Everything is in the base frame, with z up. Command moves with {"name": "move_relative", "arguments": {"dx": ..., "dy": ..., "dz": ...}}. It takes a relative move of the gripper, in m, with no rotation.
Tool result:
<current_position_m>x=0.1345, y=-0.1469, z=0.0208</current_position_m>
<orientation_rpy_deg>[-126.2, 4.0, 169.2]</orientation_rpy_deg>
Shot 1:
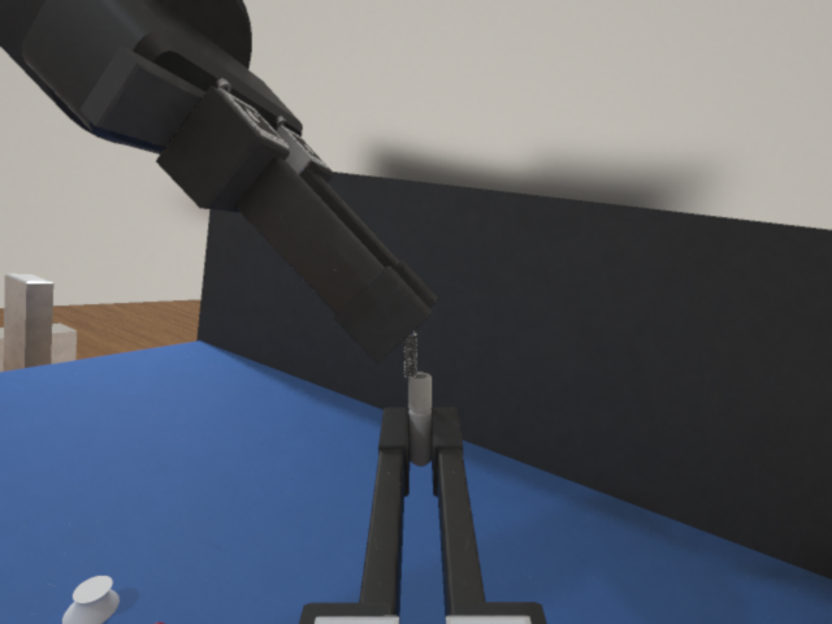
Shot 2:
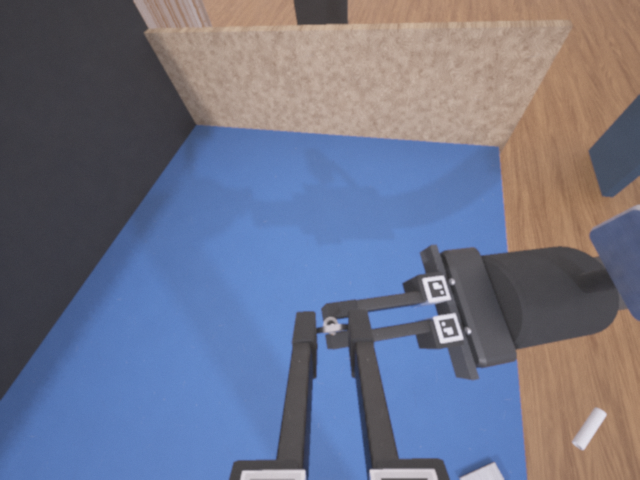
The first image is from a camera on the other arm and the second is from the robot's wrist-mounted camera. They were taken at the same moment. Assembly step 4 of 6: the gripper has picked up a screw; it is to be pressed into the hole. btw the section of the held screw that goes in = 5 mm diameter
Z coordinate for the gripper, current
0.0208 m
